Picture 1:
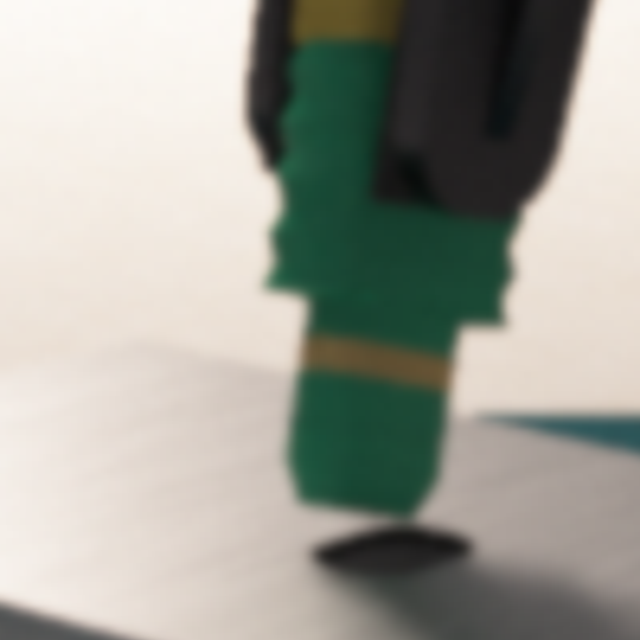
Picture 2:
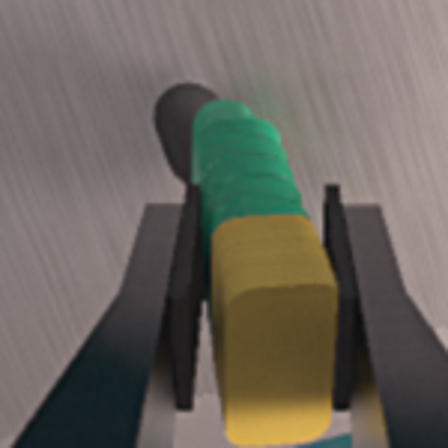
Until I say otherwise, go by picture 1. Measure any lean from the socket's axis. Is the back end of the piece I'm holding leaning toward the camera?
No.

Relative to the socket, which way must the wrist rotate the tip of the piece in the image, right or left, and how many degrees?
Right, 5 degrees

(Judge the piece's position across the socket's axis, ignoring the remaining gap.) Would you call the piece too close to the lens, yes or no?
No

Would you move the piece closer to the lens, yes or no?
Yes

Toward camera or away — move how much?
2.8 mm toward the camera.

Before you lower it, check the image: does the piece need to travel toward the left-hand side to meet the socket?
No

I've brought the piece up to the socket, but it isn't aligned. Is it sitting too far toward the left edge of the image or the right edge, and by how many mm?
The left edge, 3.9 mm

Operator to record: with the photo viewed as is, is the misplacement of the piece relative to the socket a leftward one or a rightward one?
Leftward
